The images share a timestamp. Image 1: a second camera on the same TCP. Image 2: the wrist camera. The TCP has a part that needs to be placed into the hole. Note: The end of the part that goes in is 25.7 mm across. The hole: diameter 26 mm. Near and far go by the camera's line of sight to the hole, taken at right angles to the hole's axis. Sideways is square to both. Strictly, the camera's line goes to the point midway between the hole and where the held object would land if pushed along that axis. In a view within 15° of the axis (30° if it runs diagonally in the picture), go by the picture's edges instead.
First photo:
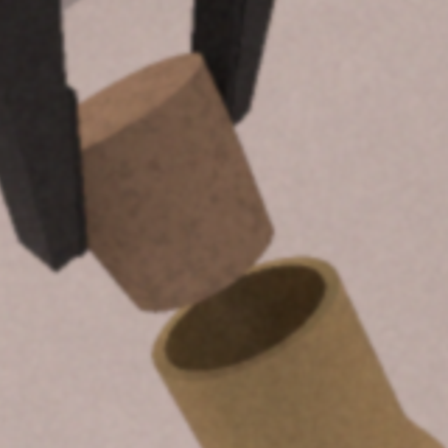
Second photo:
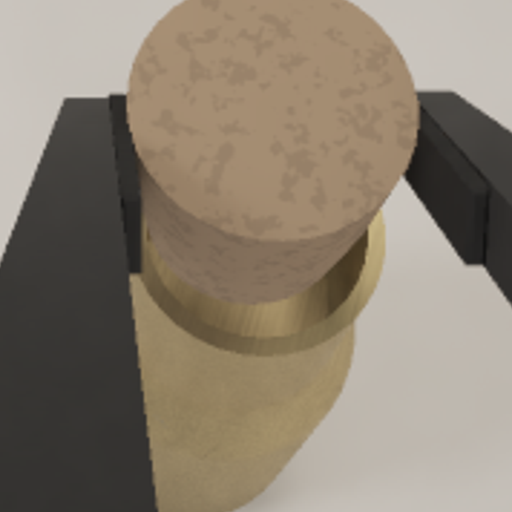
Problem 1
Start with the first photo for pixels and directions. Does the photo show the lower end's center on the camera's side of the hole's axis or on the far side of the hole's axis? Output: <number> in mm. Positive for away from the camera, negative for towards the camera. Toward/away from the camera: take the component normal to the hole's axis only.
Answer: -2.6

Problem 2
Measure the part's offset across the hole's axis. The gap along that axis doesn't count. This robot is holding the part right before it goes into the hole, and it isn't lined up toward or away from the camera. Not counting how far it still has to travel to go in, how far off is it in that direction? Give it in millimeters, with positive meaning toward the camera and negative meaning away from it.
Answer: +2.6 mm

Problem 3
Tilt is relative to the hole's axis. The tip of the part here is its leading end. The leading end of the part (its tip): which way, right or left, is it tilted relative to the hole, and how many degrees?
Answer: Right, 2°

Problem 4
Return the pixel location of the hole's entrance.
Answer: (243, 315)

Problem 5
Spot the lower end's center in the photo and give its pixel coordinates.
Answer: (202, 263)

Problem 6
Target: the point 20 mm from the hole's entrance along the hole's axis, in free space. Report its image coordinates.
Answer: (183, 201)

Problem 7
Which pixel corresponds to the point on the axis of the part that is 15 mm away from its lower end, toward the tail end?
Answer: (150, 175)

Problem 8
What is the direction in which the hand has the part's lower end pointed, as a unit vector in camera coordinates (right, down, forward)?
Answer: [0.49, 0.80, 0.34]

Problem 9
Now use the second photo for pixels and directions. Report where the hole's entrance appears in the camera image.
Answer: (257, 228)

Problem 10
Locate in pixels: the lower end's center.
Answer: (246, 205)

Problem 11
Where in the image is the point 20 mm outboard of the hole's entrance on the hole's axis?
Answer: (282, 164)

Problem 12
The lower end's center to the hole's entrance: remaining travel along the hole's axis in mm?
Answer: 11.5 mm

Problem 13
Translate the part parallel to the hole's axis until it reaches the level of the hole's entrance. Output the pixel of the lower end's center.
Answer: (234, 239)

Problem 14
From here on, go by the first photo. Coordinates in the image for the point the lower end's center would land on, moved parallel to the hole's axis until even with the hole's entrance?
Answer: (236, 327)

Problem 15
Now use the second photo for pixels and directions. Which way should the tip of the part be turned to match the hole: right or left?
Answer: Left
